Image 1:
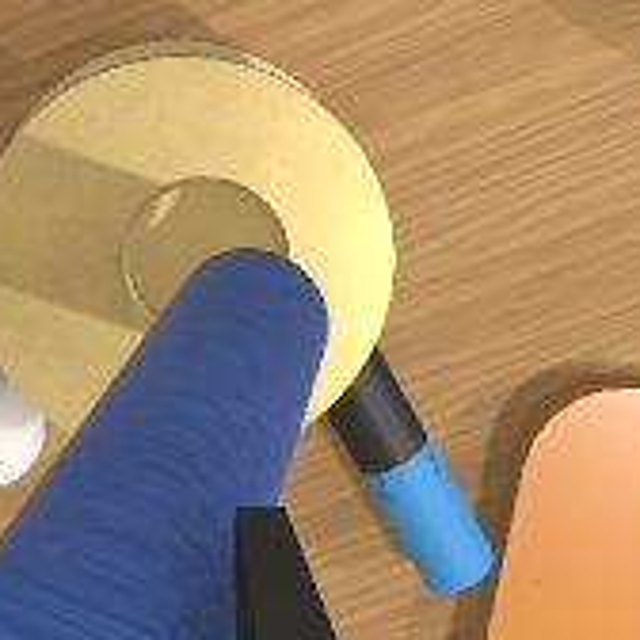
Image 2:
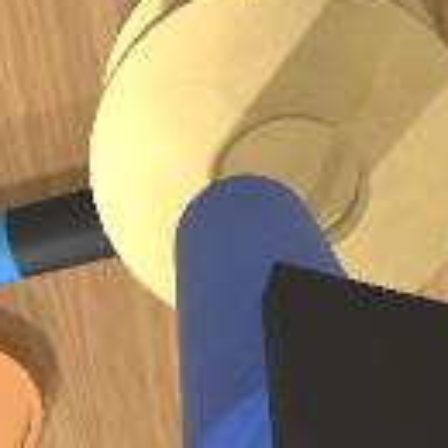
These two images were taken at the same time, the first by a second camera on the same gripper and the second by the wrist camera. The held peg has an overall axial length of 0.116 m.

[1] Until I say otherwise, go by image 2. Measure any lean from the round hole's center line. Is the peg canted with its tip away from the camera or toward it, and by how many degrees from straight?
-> Tip away from the camera, 14°
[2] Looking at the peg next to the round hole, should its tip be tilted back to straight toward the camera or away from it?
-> Its tip should be tilted back toward the camera.
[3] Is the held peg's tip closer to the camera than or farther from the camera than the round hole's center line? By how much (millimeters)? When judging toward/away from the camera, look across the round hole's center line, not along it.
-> farther, 4.6 mm
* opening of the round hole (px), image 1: [203, 261]
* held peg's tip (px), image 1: [250, 323]
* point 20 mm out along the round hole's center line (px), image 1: [208, 289]
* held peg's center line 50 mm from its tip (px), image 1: [196, 432]
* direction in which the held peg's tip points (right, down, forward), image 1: [0.24, -0.27, 0.93]
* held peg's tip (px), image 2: [246, 245]
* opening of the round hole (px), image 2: [291, 188]
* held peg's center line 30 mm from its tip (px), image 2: [258, 286]
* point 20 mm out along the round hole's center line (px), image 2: [297, 231]
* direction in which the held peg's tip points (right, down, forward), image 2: [-0.04, -0.29, 0.96]
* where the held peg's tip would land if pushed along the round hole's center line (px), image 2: [244, 213]
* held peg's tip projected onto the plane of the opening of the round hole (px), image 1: [244, 299]
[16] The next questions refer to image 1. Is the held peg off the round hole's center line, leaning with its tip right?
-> yes
